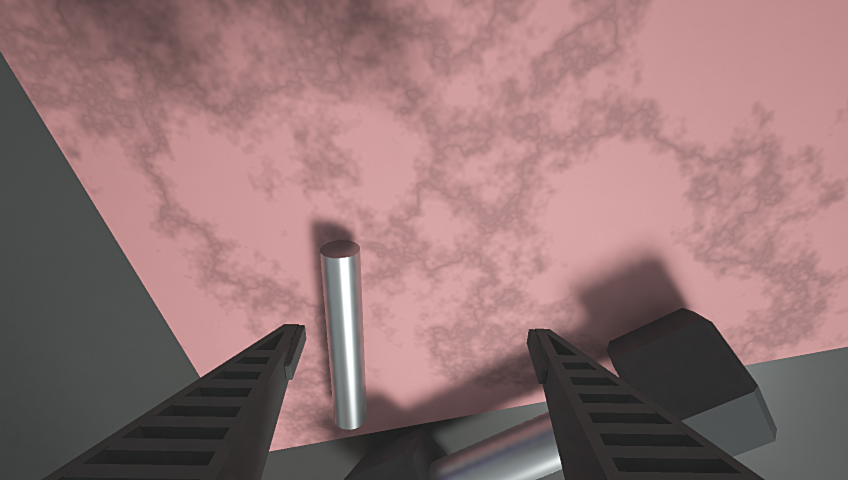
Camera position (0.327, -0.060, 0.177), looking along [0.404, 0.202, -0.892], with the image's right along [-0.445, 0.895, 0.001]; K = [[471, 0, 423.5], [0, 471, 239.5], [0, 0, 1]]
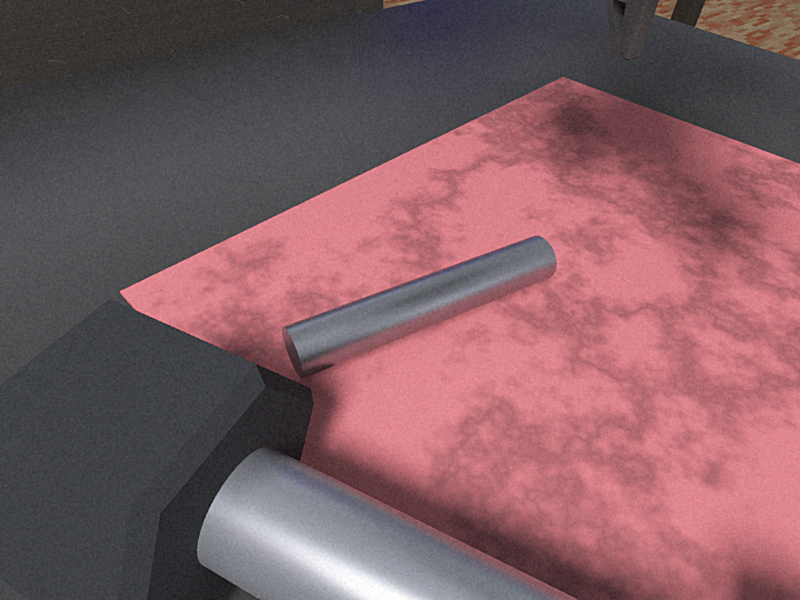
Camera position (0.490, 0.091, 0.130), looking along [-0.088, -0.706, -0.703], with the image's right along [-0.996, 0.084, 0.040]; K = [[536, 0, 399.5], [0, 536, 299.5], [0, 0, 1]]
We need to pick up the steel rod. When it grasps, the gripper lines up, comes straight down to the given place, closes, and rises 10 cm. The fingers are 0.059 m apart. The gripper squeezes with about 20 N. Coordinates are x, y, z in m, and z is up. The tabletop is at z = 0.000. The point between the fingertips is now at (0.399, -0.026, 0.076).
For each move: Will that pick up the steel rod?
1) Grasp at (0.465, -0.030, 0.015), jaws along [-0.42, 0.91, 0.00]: No.
